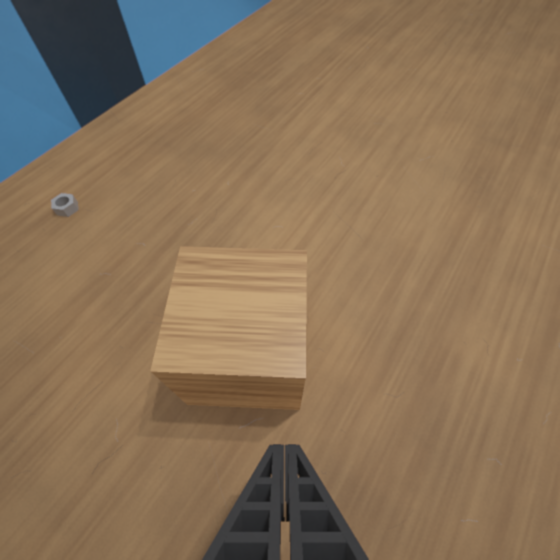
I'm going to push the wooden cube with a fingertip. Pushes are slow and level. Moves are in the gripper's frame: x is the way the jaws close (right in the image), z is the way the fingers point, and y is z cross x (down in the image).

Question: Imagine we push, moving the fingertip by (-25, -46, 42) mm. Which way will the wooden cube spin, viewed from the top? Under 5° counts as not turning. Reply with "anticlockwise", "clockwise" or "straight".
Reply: straight

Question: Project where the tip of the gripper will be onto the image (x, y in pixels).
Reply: (230, 307)

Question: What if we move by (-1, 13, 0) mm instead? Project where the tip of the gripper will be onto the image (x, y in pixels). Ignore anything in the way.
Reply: (281, 481)

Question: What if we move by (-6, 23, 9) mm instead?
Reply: (270, 484)
